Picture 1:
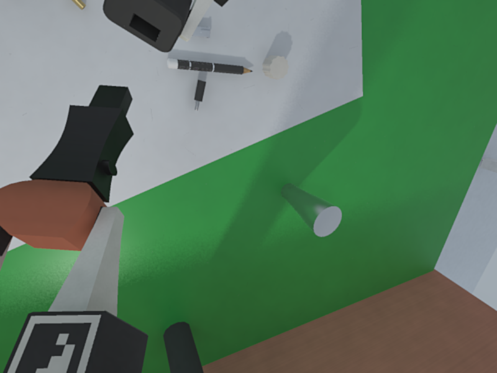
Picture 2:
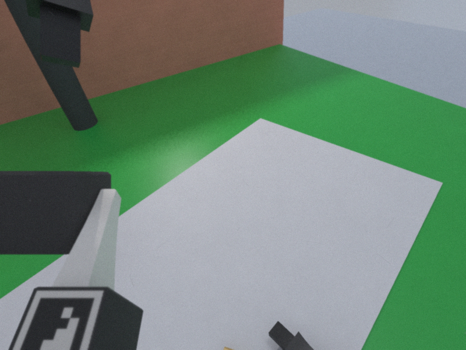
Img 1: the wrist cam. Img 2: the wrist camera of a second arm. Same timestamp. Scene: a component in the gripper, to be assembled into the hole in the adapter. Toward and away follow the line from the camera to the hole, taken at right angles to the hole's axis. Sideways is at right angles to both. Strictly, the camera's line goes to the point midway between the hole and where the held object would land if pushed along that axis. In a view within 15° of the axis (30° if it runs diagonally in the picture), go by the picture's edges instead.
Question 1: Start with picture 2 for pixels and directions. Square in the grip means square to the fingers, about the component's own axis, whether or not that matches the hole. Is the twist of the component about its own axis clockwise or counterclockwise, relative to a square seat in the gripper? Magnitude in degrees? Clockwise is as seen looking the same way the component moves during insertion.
clockwise, 4°
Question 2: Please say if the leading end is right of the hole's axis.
yes
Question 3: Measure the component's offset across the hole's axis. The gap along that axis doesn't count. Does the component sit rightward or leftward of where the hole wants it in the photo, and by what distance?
Rightward, 3 mm
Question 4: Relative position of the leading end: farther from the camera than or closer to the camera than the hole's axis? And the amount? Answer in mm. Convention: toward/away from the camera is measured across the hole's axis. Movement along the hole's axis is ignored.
farther, 5 mm
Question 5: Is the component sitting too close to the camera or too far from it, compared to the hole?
Too far
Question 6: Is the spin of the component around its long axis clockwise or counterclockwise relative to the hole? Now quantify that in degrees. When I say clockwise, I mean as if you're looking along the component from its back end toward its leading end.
counterclockwise, 34°
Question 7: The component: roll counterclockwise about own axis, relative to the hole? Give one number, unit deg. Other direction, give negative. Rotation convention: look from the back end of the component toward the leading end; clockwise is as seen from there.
34
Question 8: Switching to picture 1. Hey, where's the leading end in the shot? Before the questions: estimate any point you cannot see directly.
(116, 91)
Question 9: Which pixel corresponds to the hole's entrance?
(145, 28)
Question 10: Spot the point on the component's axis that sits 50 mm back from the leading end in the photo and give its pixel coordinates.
(73, 186)
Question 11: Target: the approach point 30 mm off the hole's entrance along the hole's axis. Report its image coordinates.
(128, 65)
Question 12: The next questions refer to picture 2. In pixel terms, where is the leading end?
(61, 61)
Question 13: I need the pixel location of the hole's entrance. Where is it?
(50, 171)
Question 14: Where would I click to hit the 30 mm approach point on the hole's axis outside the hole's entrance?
(50, 88)
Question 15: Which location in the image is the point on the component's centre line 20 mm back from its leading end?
(60, 9)
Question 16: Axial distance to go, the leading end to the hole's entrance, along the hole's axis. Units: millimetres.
42 mm
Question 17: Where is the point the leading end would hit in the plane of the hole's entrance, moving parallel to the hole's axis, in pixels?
(61, 171)
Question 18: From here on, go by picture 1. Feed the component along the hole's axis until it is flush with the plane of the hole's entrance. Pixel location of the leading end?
(141, 37)
